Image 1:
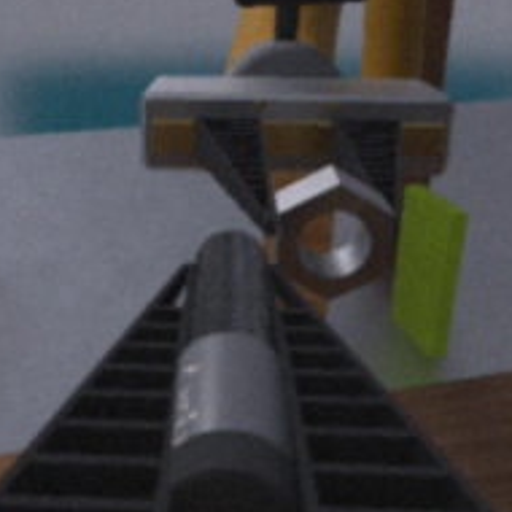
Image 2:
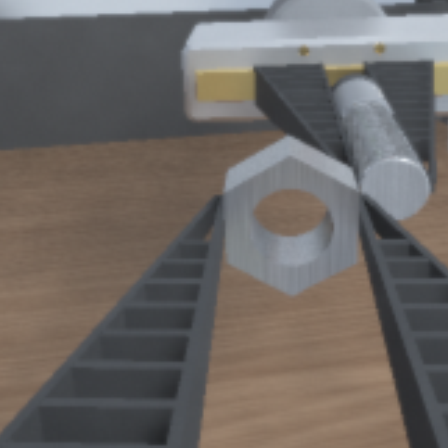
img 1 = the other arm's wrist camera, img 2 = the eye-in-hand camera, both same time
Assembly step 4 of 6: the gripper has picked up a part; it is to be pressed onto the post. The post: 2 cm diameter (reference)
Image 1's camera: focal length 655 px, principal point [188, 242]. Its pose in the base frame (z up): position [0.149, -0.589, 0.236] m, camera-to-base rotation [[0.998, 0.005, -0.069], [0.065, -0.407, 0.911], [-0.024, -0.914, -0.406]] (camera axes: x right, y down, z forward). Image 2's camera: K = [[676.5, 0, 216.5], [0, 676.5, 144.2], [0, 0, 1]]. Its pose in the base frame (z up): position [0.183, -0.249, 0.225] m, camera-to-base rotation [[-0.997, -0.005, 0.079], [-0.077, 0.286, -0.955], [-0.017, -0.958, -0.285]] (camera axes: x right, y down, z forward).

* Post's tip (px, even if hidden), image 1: [231, 260]
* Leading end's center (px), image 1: [333, 245]
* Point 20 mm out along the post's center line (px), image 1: [231, 234]
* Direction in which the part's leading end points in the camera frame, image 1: [-0.07, 0.40, -0.91]
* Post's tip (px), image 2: [394, 190]
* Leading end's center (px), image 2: [289, 201]
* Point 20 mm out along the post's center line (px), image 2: [407, 222]
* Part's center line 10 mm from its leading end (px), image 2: [290, 216]
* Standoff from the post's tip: 10.0 mm
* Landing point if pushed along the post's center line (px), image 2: [288, 187]
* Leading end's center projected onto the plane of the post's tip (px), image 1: [338, 258]
